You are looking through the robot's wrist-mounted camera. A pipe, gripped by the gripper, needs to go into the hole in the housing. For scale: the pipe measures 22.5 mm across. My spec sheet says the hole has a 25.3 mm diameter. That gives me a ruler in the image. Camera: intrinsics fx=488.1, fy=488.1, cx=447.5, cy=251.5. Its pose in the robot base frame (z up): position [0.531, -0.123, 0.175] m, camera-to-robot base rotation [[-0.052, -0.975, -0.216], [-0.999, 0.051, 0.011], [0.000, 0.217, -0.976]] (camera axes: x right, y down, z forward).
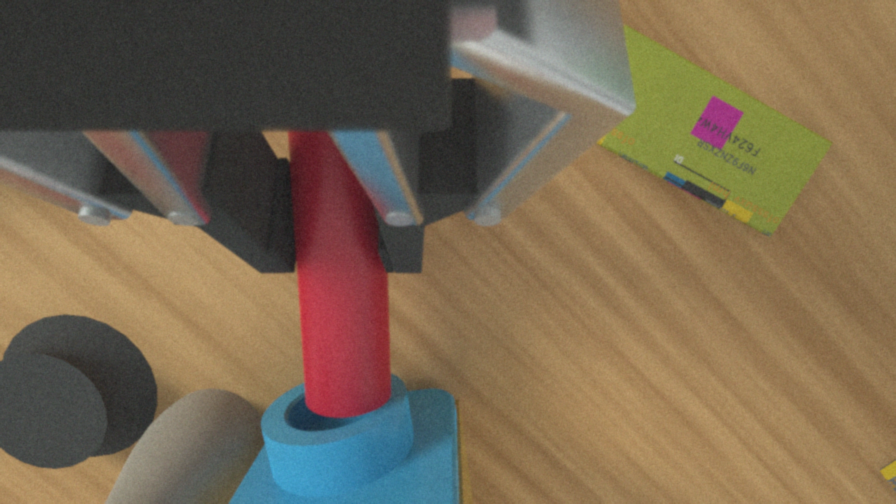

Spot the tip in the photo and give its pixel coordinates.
(349, 394)

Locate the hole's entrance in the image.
(335, 402)

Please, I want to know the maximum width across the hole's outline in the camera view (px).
98

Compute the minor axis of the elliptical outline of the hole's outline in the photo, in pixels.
44

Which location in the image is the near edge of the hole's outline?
(339, 425)

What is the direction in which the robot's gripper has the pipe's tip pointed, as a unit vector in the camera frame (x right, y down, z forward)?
[0.00, 0.98, 0.21]

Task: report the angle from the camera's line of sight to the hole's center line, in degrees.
63

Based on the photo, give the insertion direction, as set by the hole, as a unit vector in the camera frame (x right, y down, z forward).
[0.13, 0.97, 0.21]

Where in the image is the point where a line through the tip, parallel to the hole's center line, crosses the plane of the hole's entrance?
(350, 400)

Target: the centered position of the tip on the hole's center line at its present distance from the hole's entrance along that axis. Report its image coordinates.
(334, 396)

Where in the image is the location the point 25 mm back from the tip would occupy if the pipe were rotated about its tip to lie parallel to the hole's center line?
(332, 306)

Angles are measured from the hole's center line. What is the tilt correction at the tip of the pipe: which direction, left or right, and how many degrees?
Right, 7°

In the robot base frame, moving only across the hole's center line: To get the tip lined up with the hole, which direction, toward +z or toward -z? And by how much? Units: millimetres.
0.1 mm +z

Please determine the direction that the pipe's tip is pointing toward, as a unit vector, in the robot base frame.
[-1.00, 0.05, 0.01]

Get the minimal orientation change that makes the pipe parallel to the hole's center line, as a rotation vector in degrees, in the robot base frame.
[0, 0, 7]

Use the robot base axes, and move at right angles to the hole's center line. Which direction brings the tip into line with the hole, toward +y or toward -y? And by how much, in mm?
4.0 mm +y

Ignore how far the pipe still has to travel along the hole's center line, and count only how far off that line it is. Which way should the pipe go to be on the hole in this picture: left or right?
left
